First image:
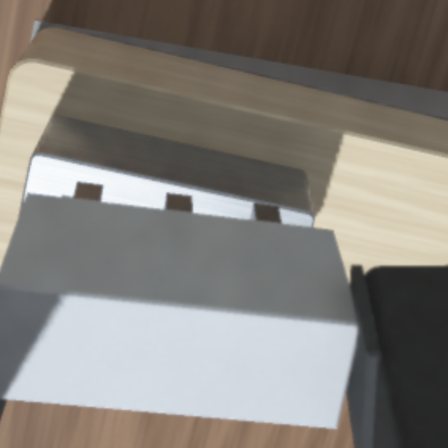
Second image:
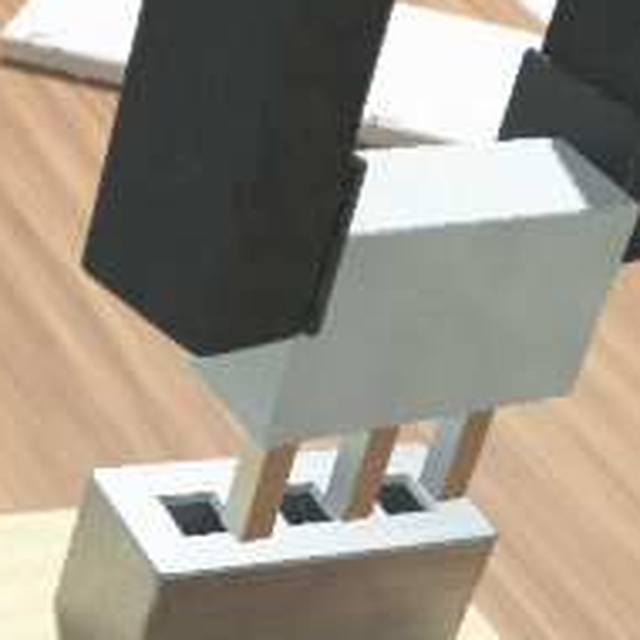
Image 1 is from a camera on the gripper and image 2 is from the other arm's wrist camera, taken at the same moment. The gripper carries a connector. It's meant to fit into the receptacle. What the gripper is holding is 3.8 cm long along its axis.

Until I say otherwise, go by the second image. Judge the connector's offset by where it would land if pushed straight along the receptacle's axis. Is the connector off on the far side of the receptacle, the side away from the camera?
No

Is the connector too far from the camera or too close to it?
Too close to the camera, by 6.2 mm.

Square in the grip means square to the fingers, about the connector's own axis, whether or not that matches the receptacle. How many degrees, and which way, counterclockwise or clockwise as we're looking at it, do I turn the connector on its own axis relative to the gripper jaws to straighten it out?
9 degrees counterclockwise

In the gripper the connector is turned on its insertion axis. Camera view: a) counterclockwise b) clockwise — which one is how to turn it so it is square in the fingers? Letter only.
a

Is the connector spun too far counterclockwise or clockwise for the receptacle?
Counterclockwise

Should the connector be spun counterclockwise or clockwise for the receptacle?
Clockwise

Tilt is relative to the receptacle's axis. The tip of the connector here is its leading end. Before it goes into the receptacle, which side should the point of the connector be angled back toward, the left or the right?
It should be angled back toward the left.

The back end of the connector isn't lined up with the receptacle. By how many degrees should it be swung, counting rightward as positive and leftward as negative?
+2°

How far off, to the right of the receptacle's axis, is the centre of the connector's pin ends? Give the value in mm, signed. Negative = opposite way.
4.5

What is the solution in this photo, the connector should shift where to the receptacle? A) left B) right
A

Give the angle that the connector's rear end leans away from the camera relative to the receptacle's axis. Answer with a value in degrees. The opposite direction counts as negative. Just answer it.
-1

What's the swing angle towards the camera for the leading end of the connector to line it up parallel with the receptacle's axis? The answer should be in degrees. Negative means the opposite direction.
1
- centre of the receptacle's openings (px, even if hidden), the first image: [163, 237]
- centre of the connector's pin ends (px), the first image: [177, 205]
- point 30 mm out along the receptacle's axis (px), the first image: [148, 350]
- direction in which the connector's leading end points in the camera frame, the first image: [-0.11, -0.33, 0.94]
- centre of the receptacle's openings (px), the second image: [301, 503]
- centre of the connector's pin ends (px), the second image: [346, 509]
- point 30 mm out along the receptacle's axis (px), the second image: [387, 259]
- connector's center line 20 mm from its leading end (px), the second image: [399, 344]
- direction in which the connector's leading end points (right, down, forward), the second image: [-0.31, 0.80, 0.51]
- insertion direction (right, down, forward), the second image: [-0.34, 0.80, 0.49]
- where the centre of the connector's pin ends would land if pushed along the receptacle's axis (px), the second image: [332, 549]
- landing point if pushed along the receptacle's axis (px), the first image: [179, 190]

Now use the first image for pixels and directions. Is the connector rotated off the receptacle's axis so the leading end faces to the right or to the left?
left

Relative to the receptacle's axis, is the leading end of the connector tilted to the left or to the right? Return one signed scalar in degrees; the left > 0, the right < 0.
2
